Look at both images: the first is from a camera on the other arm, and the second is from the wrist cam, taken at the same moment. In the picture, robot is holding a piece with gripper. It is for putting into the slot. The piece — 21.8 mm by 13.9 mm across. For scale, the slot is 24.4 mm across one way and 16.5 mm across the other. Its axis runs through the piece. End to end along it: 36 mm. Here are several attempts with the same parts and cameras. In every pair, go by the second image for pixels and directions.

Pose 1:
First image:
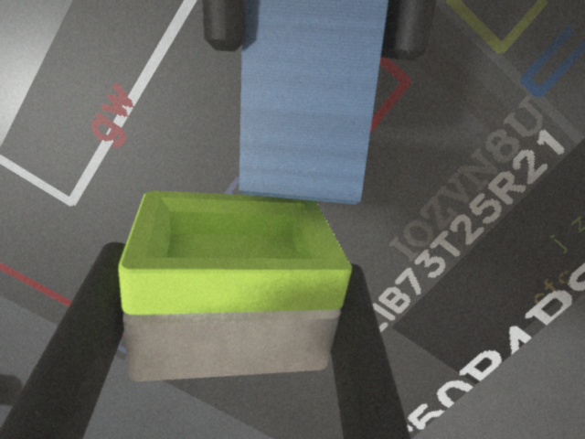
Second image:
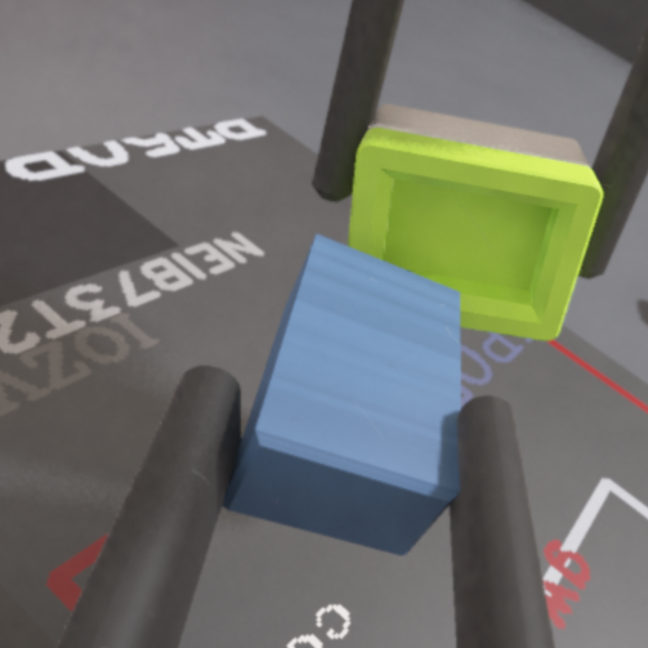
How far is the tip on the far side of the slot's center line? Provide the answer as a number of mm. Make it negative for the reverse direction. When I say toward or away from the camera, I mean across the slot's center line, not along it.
7.3
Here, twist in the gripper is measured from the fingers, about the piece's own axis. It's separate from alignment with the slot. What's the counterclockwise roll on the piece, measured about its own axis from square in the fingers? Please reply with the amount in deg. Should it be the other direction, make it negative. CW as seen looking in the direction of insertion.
-16
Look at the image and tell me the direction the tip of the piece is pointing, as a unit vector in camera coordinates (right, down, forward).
[0.00, -0.65, 0.76]

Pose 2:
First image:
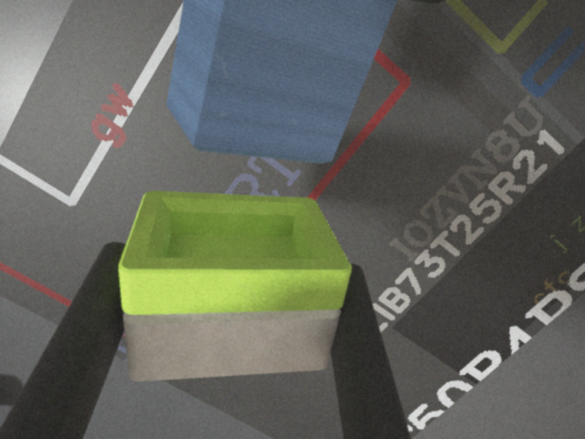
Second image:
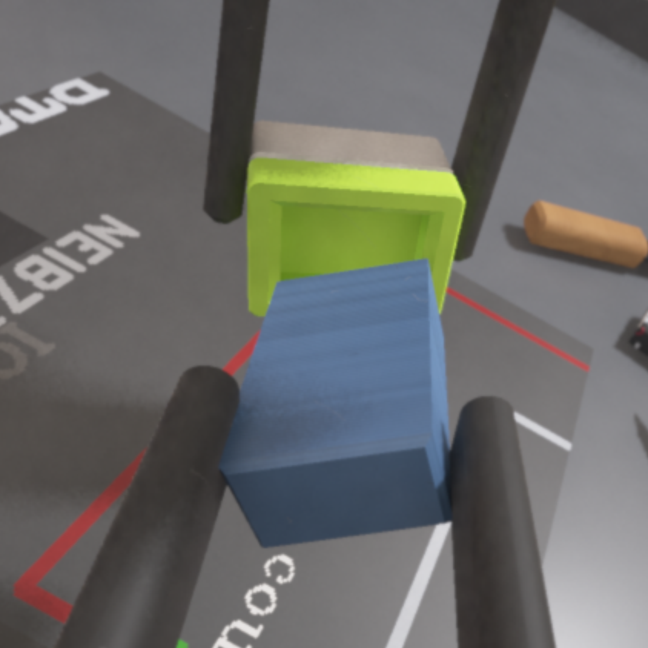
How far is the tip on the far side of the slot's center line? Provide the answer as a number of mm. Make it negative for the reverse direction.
-2.5
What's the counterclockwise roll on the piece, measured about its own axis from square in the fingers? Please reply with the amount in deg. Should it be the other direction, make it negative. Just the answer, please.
19
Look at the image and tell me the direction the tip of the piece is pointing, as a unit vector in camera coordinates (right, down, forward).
[-0.05, -0.58, 0.81]
